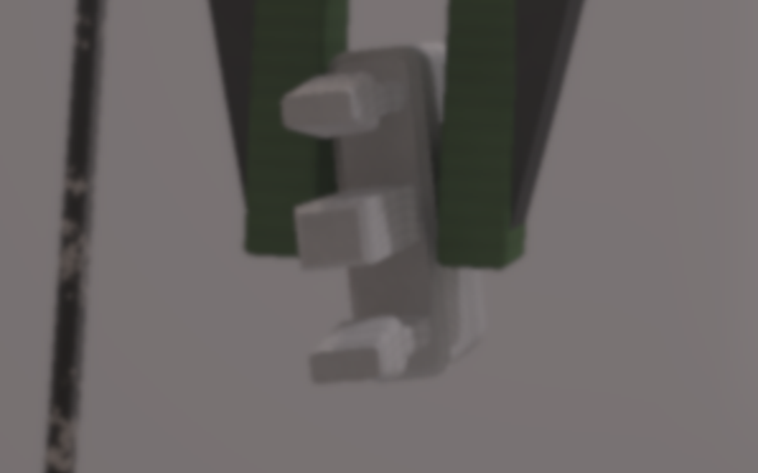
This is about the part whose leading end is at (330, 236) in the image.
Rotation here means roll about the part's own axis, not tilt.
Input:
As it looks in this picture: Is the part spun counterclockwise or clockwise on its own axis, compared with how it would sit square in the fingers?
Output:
Counterclockwise

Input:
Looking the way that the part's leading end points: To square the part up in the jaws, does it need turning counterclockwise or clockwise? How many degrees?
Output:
9.0° counterclockwise

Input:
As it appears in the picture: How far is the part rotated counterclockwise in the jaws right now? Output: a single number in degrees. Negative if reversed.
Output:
9.0

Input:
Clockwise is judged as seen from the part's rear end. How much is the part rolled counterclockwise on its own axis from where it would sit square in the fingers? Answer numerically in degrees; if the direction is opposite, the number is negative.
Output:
-9.0
